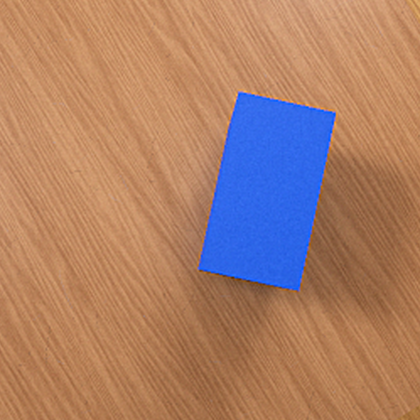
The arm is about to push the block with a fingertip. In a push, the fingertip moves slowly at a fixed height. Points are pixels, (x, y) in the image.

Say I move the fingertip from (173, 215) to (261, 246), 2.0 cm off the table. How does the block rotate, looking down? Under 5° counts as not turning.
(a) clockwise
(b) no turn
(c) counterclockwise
c
